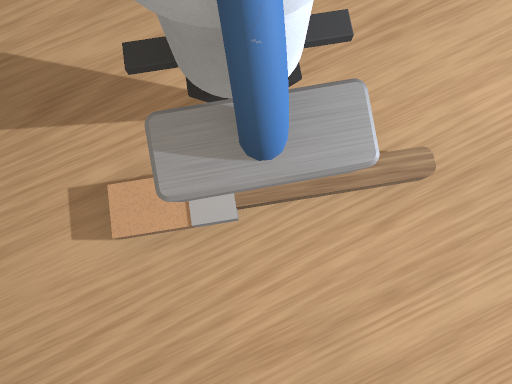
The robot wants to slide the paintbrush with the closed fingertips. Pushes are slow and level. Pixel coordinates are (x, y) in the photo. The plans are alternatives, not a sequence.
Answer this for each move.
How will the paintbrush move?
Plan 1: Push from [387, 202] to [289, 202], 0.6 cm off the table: It slides along with almost no turn.
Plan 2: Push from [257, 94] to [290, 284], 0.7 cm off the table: It slides, and turns clockwise by about 45° (seen from above).
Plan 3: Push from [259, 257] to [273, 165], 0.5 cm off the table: It slides, and turns counterclockwise by about 10° (seen from above).
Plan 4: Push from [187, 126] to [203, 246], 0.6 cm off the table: It slides, and turns counterclockwise by about 30° (seen from above).
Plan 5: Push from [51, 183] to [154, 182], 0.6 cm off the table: It slides along with almost no turn.
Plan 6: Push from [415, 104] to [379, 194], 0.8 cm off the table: It slides, and turns clockwise by about 15° (seen from above).
